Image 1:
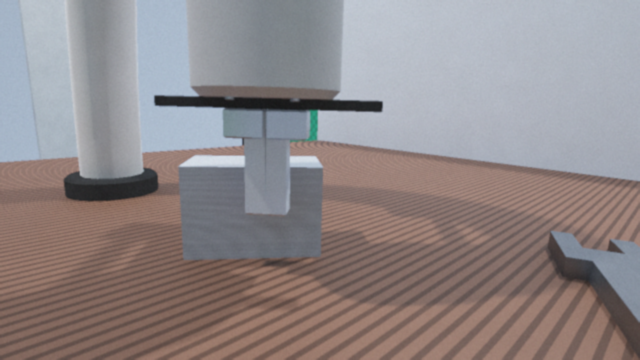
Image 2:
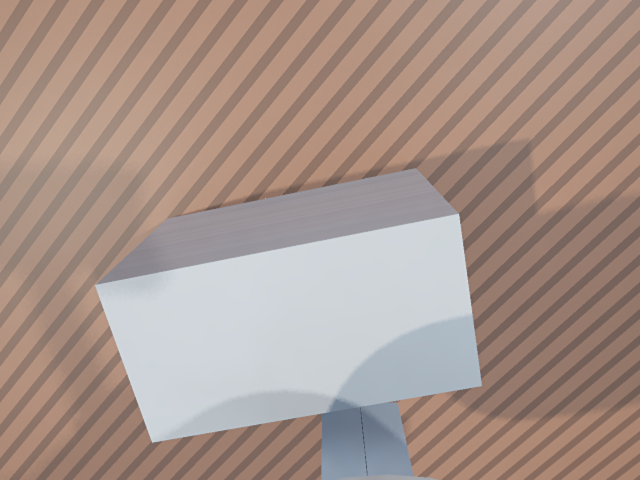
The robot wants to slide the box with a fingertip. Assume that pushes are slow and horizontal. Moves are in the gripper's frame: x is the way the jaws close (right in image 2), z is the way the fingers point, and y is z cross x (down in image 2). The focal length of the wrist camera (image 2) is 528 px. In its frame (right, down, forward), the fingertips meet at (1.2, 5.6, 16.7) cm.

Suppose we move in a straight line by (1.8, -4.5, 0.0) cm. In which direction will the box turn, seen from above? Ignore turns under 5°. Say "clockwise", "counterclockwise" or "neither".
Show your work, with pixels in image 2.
The push goes from (359, 416) to (423, 284).
In image 2, it goes mostly up.
The center of mass is at (299, 289). Projected to the push's height, it's at (298, 298).
The push's line passes right of the center of mass.
Pushing up, right of the center of mass, turns it counterclockwise.
Answer: counterclockwise
